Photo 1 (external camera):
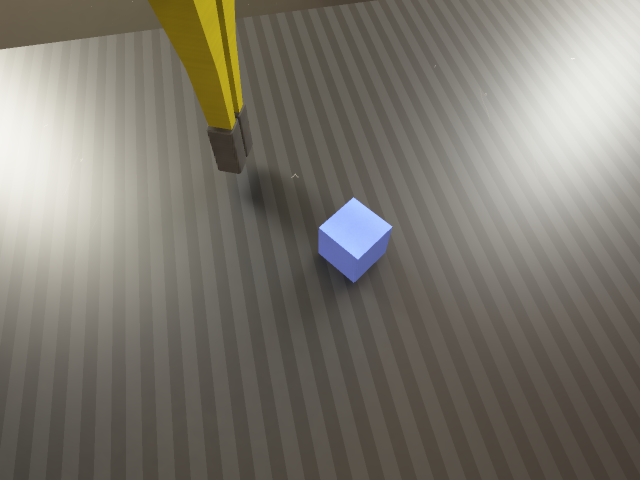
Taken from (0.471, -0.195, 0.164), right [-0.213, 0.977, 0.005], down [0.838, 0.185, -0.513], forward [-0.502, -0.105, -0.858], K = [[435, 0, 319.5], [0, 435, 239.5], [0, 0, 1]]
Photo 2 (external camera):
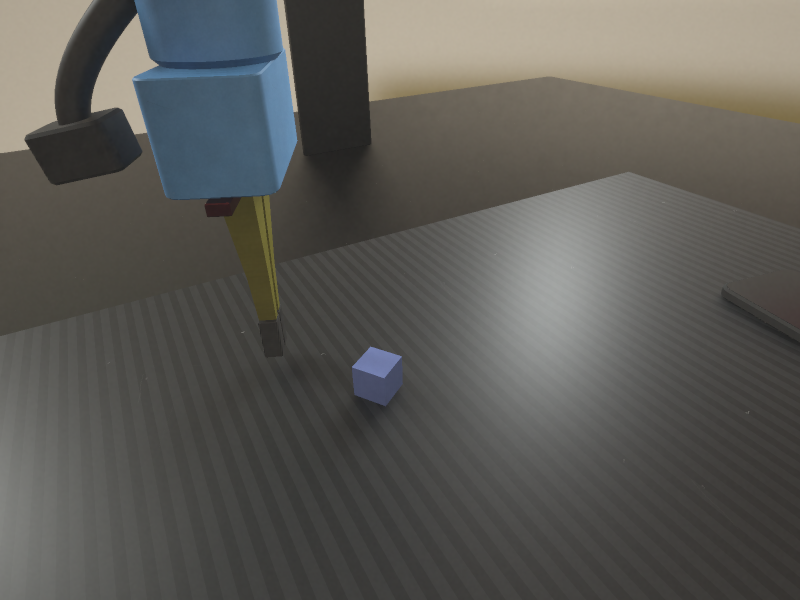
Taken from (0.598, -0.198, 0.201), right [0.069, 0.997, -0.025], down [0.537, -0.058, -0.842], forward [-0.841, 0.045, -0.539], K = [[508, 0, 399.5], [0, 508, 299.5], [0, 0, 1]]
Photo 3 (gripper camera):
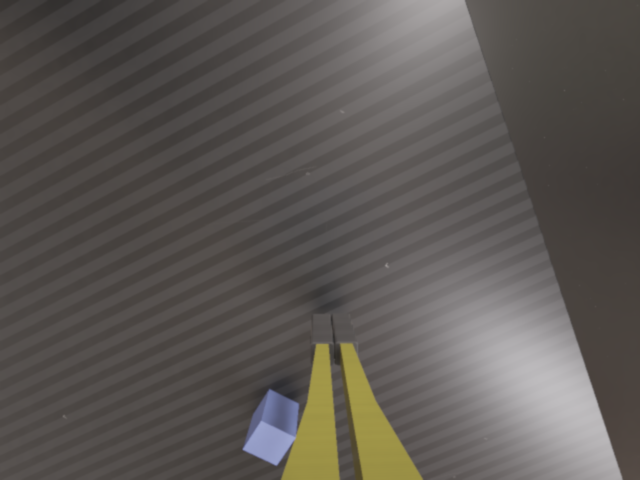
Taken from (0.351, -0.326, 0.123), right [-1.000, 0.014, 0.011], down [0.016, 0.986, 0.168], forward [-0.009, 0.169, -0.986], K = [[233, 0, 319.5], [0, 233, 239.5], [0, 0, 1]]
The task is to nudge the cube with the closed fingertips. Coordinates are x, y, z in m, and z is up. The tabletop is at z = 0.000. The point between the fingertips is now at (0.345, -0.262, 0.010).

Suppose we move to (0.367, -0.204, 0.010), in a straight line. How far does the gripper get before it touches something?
About 0.052 m
